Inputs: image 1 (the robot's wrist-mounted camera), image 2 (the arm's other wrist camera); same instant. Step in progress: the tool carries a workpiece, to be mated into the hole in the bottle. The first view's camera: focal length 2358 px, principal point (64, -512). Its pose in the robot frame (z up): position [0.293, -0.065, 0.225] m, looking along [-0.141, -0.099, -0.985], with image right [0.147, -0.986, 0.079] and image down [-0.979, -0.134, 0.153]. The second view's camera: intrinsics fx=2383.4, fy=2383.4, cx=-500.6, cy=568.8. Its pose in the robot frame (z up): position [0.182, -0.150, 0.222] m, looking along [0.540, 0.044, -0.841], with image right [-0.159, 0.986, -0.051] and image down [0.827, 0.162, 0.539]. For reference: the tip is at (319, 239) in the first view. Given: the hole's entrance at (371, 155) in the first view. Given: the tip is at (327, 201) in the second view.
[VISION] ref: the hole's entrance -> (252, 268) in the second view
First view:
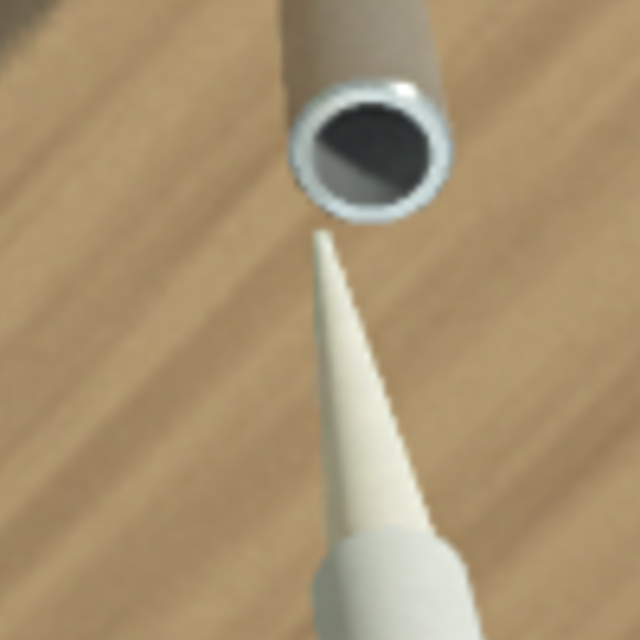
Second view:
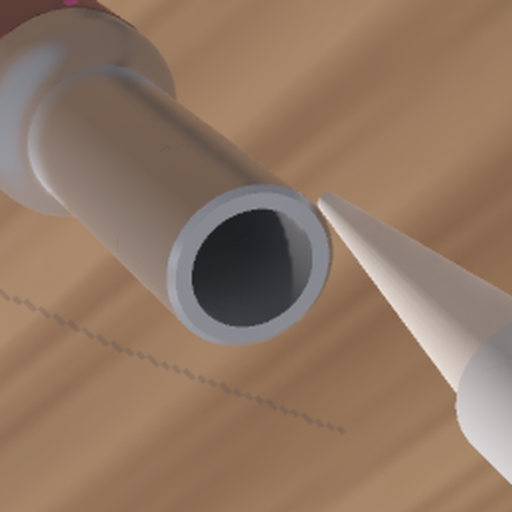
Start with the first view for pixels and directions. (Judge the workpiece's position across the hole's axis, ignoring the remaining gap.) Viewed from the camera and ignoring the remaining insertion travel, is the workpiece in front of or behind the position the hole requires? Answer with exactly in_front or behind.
behind
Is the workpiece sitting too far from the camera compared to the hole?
Yes
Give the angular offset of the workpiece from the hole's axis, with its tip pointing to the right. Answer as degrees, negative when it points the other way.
-4
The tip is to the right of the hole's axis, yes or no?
no
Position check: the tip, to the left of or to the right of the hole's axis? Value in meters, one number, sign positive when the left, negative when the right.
0.0036
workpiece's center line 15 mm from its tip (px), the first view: (351, 399)
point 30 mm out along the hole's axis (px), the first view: (415, 495)
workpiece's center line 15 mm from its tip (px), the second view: (423, 287)
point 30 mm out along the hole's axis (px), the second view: (482, 466)
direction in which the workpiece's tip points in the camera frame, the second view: [-0.02, -0.43, 0.90]
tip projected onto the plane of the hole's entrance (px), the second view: (314, 191)
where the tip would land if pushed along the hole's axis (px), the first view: (318, 220)
